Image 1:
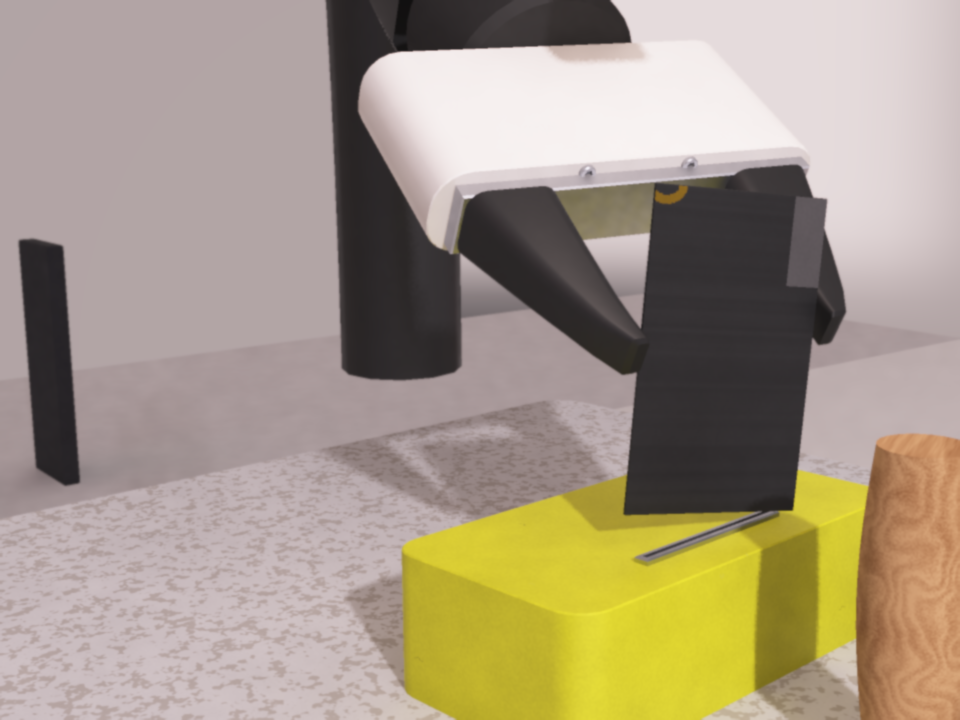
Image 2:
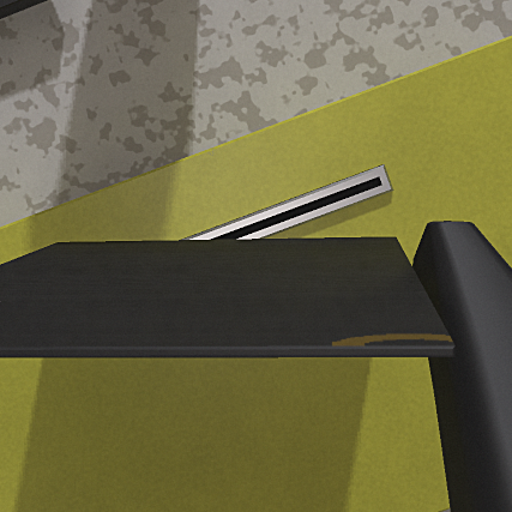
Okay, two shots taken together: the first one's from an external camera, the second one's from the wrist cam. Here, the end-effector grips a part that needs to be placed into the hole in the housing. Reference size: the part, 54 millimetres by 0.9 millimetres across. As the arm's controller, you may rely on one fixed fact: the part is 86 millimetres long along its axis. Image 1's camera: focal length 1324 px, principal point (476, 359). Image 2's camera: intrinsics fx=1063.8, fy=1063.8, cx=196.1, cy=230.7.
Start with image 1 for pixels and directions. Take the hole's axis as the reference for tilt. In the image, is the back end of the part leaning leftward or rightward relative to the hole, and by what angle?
Rightward, 4.2°
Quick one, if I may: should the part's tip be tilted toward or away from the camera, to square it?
Away
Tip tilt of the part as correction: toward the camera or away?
As correction, the tip should be tilted 5.5° away from the camera.
